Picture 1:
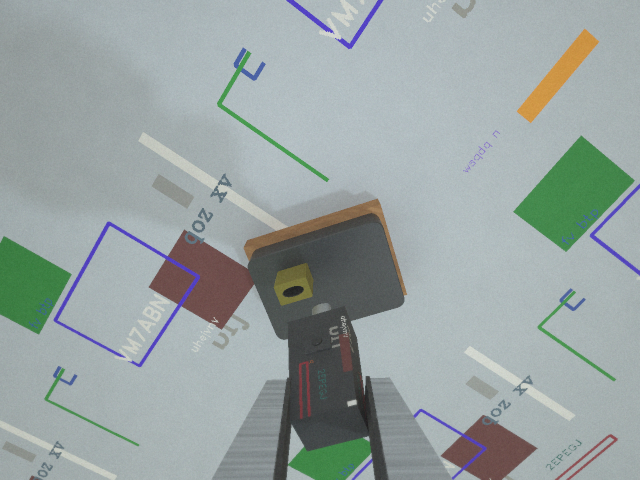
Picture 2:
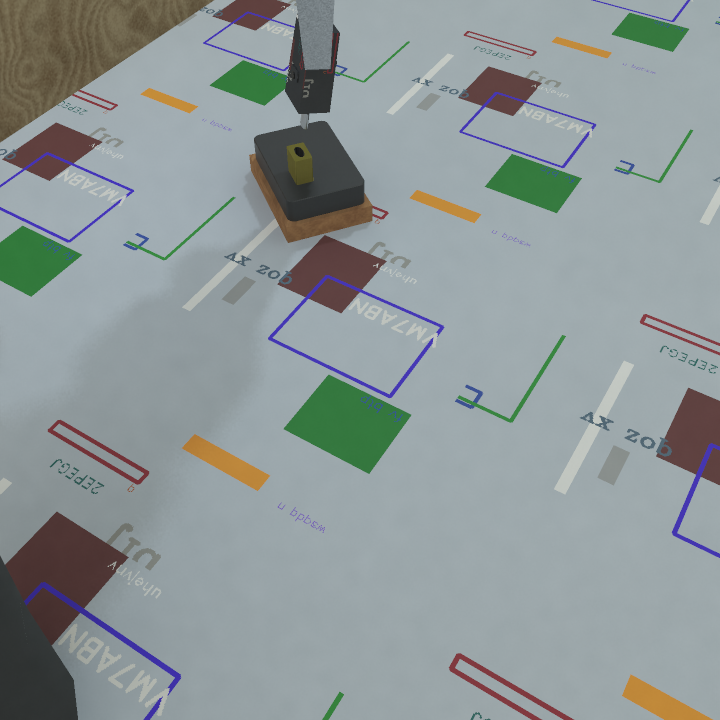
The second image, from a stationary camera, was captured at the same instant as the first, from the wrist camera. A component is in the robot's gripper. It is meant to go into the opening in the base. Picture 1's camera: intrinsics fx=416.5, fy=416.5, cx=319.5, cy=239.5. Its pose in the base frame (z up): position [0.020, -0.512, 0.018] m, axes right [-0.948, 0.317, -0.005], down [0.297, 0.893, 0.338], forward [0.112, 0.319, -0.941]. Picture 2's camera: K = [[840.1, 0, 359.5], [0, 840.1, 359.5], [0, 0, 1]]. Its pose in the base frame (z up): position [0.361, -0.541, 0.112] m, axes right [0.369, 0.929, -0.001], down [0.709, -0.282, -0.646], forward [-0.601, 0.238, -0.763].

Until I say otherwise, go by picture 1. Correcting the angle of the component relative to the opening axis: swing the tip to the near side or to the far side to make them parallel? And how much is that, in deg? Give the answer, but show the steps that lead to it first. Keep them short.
Tip at (321, 306)
30 mm back along its center line: (326, 371)
If it were straight, that would be at (320, 357)
The difference has a component of 14.9 px to the far side
At about 2.89 px/mm, that's 14.9 / 2.89 = 5.2 mm
Its rear end leans asin(5.2 / 30) = 10° that way, so its tip points to the near side
=> Far side, 10°
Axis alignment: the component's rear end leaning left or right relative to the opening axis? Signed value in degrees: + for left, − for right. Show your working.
Tip at (321, 306)
30 mm back along its center line: (326, 371)
If it were straight, that would be at (320, 357)
The difference has a component of 6.9 px right
At about 3.43 px/mm, that's 6.9 / 3.43 = 2.0 mm
Its rear end leans asin(2.0 / 30) = 4° that way, so its tip points left
=> -4
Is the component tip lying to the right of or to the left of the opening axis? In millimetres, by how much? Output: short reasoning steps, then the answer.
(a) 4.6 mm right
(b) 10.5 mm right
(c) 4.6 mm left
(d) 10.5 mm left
Tip at (321, 306), opening at (293, 291)
Gap along the axis ≈ 6.8 mm
Pushed straight in, it lands at (321, 297)
Its miss has a component of 28.3 px right
Scale that way ≈ 2.7 px/mm
Offset = 28.3 / 2.7 = 10.5 mm
=> b
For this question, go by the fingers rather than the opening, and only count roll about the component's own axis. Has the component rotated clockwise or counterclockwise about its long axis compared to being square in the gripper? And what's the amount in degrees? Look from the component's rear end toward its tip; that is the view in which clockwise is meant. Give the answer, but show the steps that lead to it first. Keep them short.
Across its tip, its midline runs from (313, 308) to (329, 304)
Square in the fingers, that would run from (312, 307) to (329, 306)
So it's rolled about 17° counterclockwise
=> Counterclockwise, 17°
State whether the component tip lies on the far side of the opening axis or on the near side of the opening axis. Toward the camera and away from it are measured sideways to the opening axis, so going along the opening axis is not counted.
Far side
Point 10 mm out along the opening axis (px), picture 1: (291, 304)
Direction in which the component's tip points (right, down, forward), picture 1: [-0.05, -0.50, 0.87]
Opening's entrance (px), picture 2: (299, 151)
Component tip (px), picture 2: (303, 125)
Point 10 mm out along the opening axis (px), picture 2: (298, 133)
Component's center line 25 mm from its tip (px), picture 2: (310, 75)
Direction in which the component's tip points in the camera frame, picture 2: [-0.17, 0.68, 0.71]
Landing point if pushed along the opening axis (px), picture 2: (304, 138)
